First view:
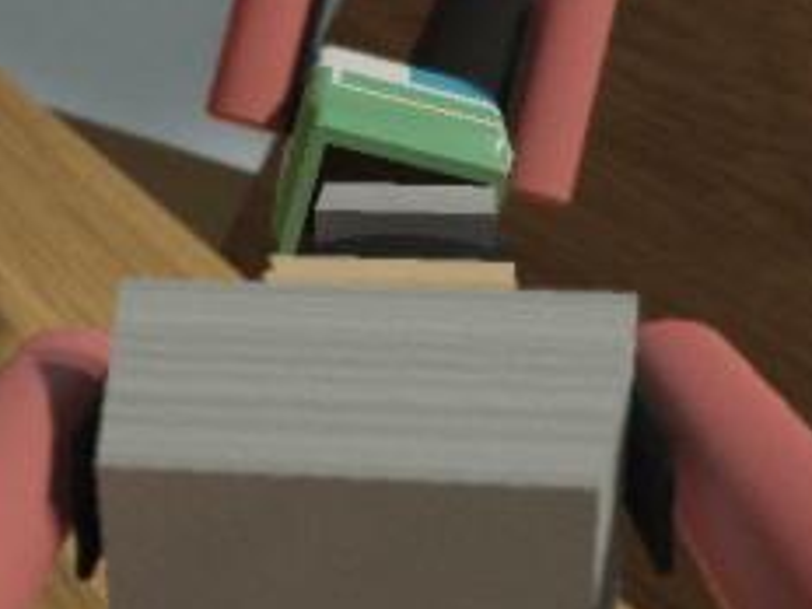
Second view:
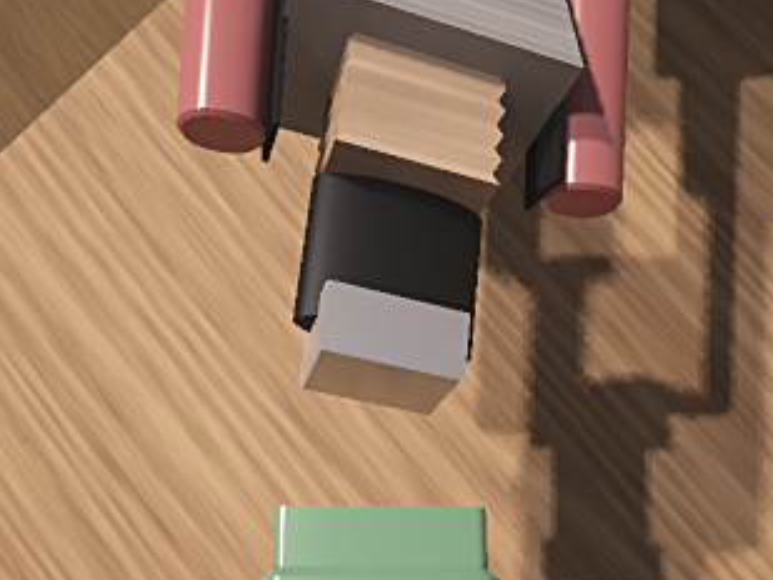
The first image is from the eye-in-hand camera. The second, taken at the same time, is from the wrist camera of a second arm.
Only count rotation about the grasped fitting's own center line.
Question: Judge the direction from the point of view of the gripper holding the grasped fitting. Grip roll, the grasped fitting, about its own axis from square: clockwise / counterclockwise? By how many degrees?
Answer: 0 deg
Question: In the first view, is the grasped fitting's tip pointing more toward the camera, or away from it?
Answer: Away
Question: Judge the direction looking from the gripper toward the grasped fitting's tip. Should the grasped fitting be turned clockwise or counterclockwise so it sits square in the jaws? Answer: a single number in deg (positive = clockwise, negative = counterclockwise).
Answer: 0
